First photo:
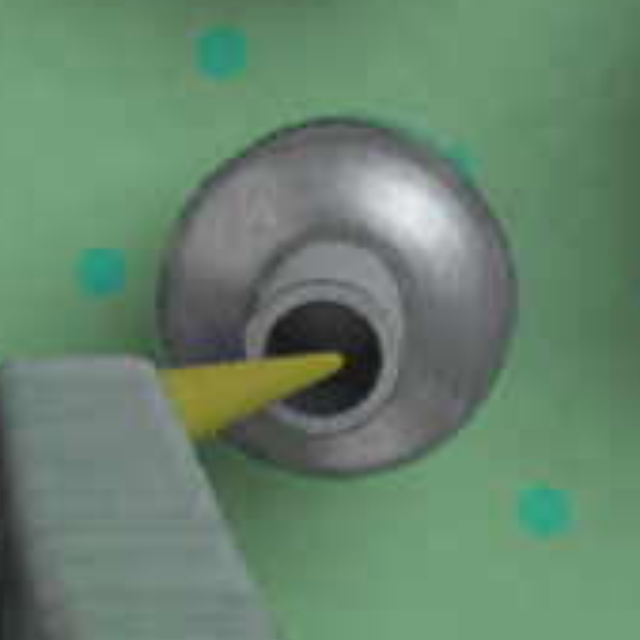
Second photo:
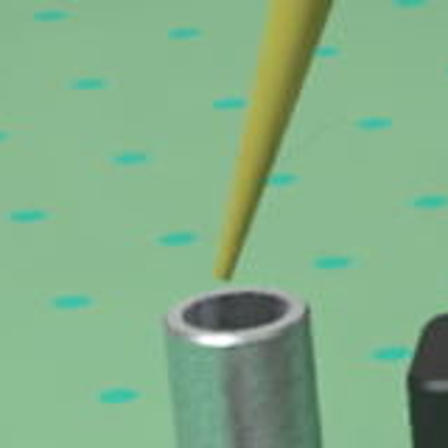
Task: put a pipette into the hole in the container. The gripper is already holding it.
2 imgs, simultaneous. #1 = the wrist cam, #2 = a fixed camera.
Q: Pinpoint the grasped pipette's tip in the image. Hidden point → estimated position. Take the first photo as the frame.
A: (332, 362)

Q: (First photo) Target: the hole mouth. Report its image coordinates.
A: (321, 358)

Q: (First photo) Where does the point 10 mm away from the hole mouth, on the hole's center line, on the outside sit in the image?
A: (319, 371)

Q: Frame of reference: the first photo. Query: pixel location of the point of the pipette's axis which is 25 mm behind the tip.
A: (196, 402)

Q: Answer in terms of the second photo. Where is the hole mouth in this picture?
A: (236, 311)

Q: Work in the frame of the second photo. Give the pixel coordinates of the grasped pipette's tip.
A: (222, 277)

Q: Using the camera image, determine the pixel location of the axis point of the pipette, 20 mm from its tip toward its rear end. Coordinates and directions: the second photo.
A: (286, 54)

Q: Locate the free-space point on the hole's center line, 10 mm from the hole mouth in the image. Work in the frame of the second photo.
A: (224, 197)

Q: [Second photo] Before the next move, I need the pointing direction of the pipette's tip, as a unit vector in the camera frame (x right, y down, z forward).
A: [-0.30, 0.86, 0.40]

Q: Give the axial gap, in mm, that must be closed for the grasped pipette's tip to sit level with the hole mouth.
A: 3.0 mm

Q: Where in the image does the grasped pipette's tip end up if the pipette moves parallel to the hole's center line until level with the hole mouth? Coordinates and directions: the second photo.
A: (225, 312)

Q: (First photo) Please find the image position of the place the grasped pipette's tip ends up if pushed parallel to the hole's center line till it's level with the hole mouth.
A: (333, 358)

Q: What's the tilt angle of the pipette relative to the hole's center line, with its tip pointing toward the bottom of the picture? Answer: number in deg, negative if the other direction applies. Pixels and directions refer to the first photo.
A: -1

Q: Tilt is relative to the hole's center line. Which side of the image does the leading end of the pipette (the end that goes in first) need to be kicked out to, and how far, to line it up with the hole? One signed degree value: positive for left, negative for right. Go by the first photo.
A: 20°

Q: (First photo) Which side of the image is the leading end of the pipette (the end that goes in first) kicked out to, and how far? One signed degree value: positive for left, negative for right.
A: -20°

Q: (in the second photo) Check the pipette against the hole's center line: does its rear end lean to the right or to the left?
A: Right
